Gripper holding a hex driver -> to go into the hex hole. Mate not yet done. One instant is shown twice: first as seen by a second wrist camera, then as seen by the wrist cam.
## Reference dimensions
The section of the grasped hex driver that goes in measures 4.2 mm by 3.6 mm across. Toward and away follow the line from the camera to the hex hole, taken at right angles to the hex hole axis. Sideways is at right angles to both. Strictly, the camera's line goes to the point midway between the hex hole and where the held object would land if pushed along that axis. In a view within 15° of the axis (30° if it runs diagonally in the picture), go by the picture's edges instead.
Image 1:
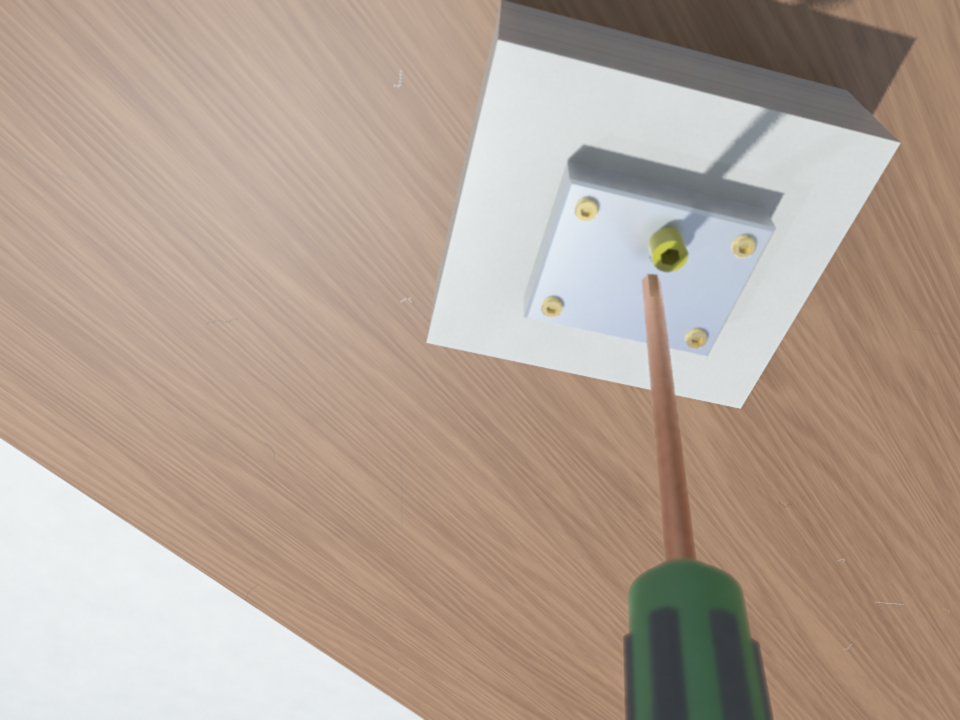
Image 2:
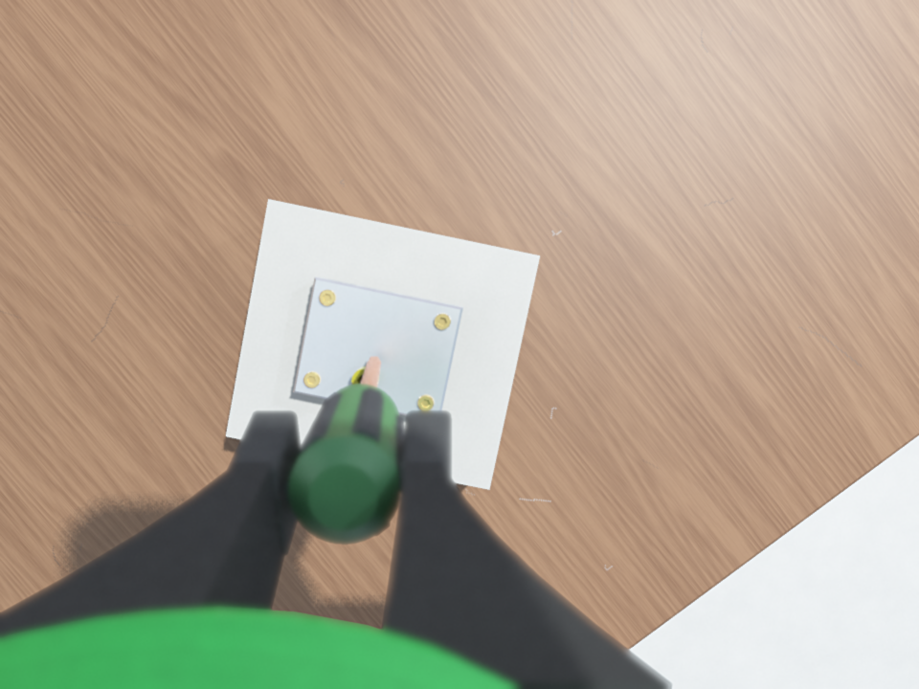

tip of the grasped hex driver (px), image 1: (651, 280)
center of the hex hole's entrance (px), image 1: (670, 257)
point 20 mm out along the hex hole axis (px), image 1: (686, 308)
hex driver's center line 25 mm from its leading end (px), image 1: (657, 345)
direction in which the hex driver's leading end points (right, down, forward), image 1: [0.13, -0.59, 0.80]
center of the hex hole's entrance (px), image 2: (364, 381)
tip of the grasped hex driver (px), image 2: (374, 362)
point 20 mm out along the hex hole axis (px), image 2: (354, 391)
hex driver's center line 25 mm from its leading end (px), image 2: (371, 374)
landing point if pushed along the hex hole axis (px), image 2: (374, 361)
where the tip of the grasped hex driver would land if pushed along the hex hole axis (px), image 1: (650, 279)
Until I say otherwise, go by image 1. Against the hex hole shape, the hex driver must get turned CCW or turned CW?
CW
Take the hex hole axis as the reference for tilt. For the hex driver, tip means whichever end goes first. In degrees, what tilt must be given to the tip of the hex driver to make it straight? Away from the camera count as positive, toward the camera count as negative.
-3°
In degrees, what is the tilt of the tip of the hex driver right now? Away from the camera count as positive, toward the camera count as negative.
+3°
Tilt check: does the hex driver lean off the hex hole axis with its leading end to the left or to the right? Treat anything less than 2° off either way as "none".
right
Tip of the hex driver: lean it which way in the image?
Left
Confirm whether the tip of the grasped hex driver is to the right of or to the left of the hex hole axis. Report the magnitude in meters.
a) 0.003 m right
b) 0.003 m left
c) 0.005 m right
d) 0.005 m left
d
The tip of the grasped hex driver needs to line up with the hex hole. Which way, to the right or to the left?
right
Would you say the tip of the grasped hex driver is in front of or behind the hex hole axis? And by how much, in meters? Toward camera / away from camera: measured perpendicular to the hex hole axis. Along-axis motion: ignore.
0.004 m behind
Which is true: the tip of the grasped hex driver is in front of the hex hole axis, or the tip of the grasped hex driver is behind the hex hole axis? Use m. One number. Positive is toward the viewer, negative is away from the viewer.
-0.004
